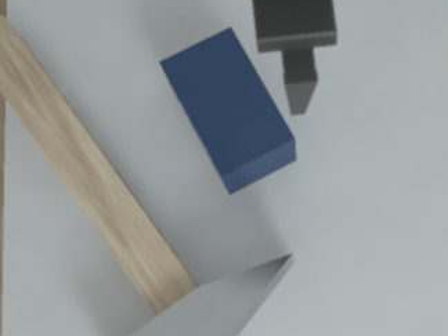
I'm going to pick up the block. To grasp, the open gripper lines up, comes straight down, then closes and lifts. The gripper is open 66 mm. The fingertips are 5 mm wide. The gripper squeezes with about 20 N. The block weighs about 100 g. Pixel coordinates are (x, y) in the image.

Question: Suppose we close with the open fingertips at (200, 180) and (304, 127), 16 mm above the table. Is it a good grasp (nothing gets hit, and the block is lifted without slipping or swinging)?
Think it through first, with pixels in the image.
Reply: Way in: clear.
The fingers overlap it by 17 mm from their tips.
Width at the pads: 44 mm
Once gripped, the pads press on it head-on.
Weight: about 100 g
Center of mass: (230, 113), 27 mm horizontally from the middle of where it's gripped
The pads can hold that.
Answer: Yes
